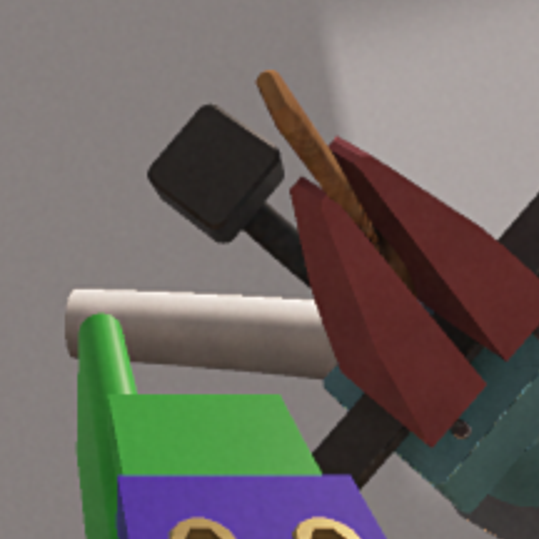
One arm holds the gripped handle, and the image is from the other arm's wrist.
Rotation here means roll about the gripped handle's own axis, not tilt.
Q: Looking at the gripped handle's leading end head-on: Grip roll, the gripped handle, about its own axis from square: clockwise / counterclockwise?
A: clockwise
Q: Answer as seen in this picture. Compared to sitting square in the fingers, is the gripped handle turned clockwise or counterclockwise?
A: clockwise
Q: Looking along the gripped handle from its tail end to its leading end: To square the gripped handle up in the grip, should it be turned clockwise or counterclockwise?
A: clockwise
